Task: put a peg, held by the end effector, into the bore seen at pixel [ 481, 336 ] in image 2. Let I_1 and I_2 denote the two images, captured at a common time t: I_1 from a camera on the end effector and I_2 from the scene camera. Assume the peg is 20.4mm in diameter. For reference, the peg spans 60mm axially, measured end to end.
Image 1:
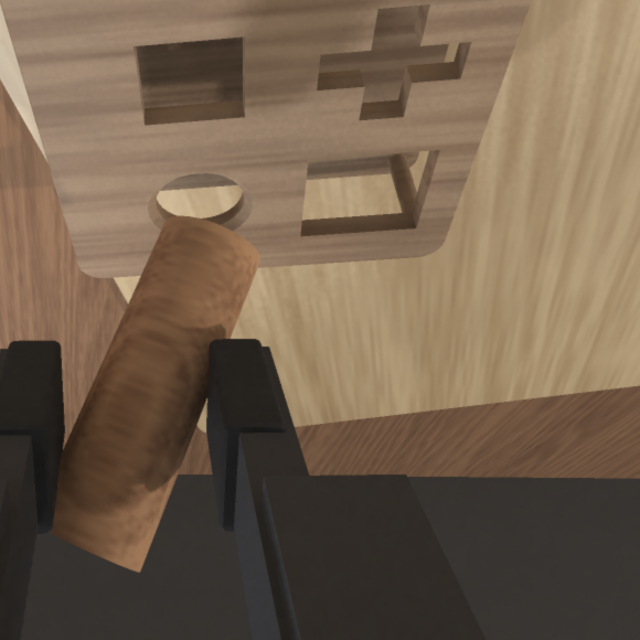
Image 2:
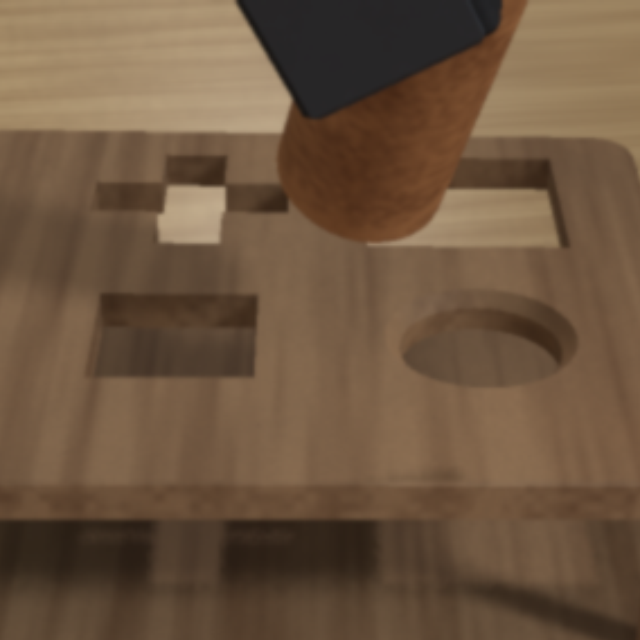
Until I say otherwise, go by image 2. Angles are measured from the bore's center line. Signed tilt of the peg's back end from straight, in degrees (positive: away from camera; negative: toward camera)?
-25°
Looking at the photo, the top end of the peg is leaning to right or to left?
right
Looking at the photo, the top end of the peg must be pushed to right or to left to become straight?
left
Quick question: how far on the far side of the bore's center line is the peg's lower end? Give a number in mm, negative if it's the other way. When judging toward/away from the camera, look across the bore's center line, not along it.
0.7
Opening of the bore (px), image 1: (200, 208)
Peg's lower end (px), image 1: (211, 242)
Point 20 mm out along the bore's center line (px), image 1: (205, 280)
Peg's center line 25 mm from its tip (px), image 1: (163, 358)
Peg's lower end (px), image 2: (360, 172)
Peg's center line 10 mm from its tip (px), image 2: (380, 118)
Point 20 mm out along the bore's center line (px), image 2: (490, 191)
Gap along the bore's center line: 21.4 mm
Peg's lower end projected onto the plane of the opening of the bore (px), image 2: (358, 328)
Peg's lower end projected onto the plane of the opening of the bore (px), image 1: (205, 162)
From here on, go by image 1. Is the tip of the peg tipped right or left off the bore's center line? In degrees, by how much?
25° right
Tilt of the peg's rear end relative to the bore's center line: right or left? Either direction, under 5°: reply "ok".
Left
